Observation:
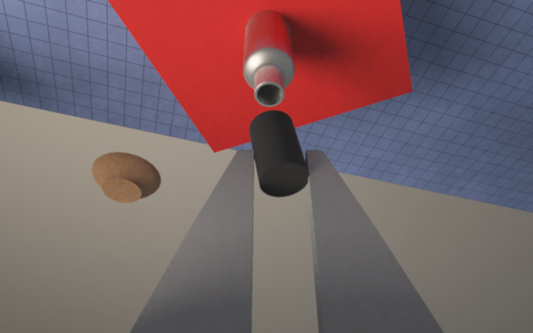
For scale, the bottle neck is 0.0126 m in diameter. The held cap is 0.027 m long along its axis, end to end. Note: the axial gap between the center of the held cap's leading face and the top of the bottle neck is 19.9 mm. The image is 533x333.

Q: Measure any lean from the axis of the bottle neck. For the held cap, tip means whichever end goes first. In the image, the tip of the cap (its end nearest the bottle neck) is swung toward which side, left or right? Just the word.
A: left
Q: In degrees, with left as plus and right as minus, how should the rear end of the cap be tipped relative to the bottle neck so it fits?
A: +9°
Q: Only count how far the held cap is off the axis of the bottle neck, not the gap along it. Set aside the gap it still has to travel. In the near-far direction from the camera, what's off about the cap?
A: It's too far from the camera.
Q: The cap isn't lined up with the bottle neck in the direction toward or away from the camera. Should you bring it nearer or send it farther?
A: Nearer
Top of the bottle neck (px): [269, 94]
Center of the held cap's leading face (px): [271, 127]
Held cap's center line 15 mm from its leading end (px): [278, 155]
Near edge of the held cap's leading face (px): [270, 109]
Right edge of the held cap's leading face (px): [292, 124]
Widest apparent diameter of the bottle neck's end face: 30 px
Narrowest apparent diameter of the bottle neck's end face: 25 px
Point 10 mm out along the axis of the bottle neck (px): [269, 109]
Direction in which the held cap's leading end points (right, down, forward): [-0.17, -0.72, 0.68]
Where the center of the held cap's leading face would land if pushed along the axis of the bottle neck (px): [270, 96]
